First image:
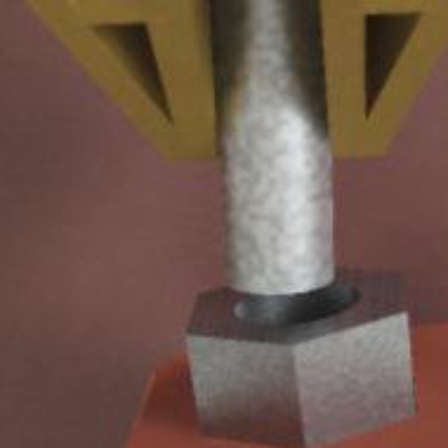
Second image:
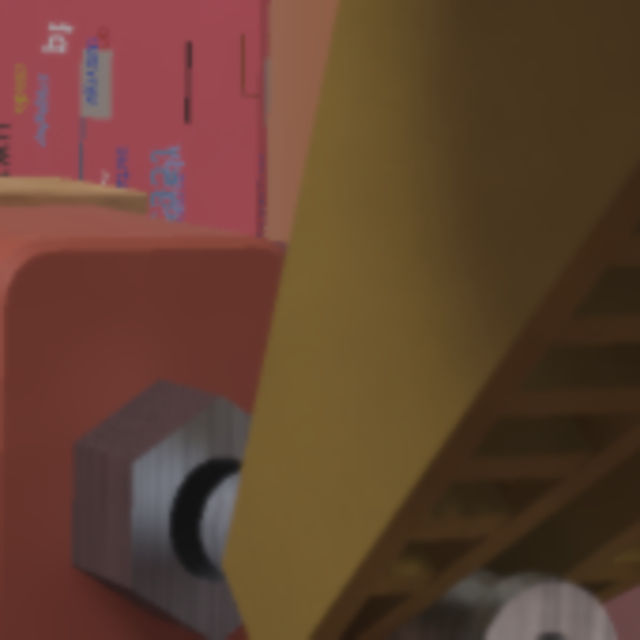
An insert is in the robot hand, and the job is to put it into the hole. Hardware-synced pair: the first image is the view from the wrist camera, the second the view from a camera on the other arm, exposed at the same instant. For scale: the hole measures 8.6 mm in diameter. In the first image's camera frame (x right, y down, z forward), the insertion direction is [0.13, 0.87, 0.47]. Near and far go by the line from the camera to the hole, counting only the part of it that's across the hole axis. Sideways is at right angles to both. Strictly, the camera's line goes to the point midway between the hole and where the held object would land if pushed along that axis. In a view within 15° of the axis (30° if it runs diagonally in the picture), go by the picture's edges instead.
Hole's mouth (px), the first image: (297,302)
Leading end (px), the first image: (279,279)
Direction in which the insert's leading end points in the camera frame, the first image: [0.04, 0.90, 0.44]
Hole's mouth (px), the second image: (219,519)
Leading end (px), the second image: (247,524)
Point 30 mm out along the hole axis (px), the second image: (528,628)
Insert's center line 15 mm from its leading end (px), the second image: (376,586)
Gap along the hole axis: 1.8 mm
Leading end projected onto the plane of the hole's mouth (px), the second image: (232,519)
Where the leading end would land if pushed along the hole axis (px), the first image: (282,303)
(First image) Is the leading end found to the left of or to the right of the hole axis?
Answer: Left
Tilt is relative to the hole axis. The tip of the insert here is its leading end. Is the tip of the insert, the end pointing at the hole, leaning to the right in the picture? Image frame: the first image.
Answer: No
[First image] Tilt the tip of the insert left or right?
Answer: Right
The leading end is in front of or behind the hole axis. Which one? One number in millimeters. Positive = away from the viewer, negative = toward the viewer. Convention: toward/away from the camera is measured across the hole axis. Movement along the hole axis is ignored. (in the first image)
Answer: 0.1
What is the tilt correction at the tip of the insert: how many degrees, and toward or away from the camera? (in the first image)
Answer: 2° away from the camera
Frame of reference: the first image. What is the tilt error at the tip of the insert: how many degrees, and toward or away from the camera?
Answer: 2° toward the camera
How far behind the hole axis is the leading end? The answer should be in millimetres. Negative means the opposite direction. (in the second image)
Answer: 1.0
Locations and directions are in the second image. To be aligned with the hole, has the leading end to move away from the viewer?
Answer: No
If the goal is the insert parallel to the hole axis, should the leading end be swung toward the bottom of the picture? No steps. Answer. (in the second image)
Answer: Yes
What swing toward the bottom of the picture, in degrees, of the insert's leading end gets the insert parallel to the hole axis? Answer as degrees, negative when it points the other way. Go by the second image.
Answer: 4
